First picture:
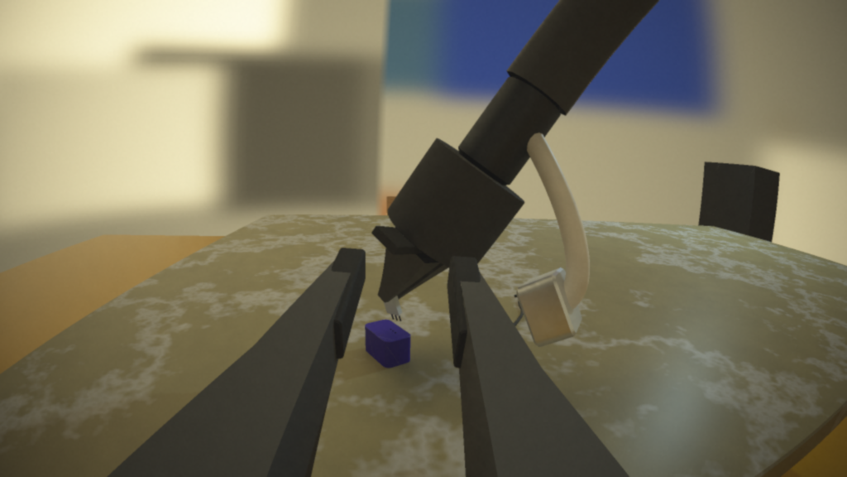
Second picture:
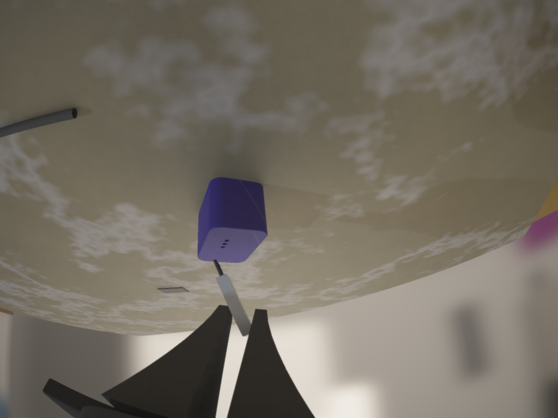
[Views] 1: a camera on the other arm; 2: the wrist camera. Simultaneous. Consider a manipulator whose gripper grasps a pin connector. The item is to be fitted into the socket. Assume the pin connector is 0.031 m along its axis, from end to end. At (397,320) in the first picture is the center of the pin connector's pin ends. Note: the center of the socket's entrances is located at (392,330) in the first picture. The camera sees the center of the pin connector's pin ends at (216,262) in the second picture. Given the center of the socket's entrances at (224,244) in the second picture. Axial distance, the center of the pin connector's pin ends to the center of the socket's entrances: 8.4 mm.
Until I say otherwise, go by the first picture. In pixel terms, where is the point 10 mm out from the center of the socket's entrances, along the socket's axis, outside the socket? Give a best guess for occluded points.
(393,319)

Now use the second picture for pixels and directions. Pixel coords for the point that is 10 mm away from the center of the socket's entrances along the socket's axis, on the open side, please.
(225,266)

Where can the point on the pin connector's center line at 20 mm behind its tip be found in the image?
(236,307)

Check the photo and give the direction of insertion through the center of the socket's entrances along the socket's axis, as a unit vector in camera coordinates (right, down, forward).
[-0.11, -0.86, 0.49]

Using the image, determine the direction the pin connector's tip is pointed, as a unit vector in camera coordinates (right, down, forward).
[-0.45, -0.81, 0.39]

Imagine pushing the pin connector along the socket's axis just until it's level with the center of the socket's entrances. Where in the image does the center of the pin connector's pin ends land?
(216,243)

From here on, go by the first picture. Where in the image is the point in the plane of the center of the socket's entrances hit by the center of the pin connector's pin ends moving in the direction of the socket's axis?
(396,329)

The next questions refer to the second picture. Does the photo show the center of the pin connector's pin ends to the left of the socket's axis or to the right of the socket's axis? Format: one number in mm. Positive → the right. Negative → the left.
-4

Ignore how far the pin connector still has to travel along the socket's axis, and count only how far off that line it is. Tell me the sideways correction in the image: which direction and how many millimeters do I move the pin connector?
Right, 4 mm

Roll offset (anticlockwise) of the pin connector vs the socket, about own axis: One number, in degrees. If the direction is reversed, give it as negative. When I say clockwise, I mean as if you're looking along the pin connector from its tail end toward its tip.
23

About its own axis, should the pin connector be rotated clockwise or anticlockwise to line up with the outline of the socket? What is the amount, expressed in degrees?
23° clockwise

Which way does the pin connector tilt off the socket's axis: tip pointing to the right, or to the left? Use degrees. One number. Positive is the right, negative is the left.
-21

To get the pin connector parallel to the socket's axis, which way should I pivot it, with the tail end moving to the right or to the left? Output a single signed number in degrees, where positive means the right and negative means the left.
-21

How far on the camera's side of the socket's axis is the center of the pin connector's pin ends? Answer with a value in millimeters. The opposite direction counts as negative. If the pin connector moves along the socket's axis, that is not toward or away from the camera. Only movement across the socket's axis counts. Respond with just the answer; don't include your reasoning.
1
